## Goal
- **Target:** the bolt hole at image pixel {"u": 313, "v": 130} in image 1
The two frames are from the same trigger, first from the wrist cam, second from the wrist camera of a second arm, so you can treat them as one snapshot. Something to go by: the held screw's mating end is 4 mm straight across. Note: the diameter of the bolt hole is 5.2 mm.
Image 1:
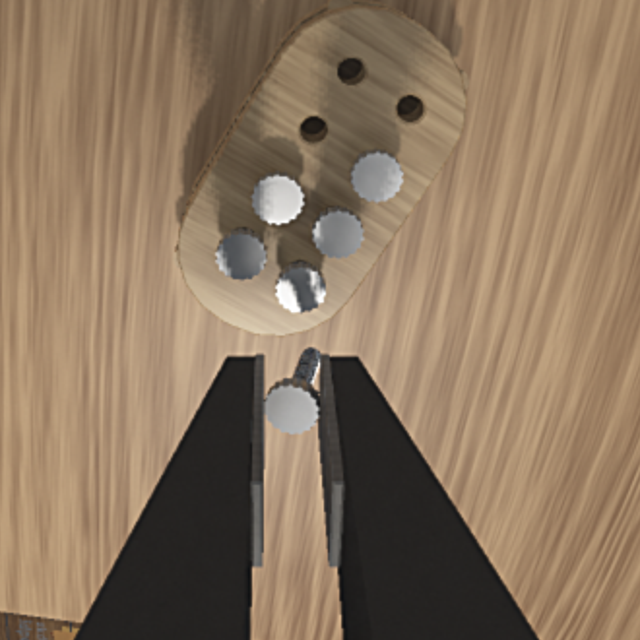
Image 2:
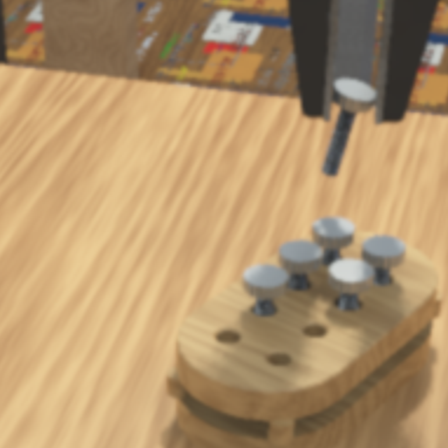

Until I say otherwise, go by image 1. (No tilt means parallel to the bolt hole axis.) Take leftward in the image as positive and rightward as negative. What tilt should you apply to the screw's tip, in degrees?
12.0°
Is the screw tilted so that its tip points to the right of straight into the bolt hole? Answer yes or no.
yes
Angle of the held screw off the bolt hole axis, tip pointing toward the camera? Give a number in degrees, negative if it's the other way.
-2.1
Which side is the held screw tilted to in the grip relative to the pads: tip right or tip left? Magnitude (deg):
Right, 12.2°
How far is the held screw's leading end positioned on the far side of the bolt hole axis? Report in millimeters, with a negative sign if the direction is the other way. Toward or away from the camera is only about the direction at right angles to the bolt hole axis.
39.0
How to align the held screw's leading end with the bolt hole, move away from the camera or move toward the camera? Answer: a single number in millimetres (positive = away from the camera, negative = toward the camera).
-39.0
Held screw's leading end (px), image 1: (311, 356)
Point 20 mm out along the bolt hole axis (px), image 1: (319, 157)
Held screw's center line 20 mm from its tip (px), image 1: (291, 409)
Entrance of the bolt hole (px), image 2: (315, 329)
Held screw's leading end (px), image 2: (329, 172)
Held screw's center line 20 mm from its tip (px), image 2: (355, 91)
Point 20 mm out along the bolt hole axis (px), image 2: (320, 246)
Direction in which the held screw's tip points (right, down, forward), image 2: [-0.22, 0.71, 0.67]
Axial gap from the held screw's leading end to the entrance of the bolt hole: 16.2 mm
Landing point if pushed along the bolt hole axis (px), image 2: (324, 236)
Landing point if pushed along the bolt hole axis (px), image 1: (308, 319)
